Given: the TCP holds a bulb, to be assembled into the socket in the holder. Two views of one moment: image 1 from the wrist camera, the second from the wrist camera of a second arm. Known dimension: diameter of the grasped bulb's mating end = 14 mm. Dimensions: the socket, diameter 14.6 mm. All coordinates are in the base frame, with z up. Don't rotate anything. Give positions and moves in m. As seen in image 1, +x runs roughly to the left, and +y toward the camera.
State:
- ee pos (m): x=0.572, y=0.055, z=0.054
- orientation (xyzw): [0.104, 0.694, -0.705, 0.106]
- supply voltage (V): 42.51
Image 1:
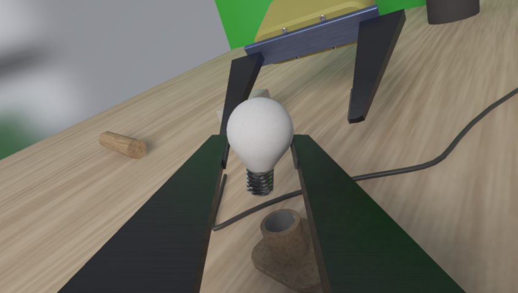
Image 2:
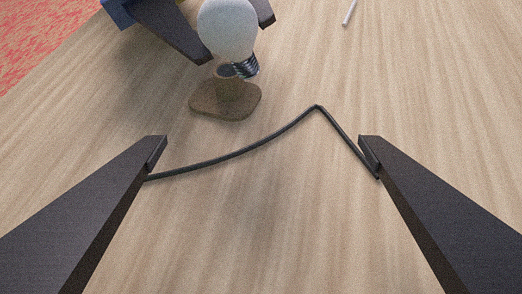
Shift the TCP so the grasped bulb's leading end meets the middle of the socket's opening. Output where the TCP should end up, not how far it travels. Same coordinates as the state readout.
x=0.565, y=0.074, z=0.046
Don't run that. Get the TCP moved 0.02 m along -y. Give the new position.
x=0.572, y=0.035, z=0.054
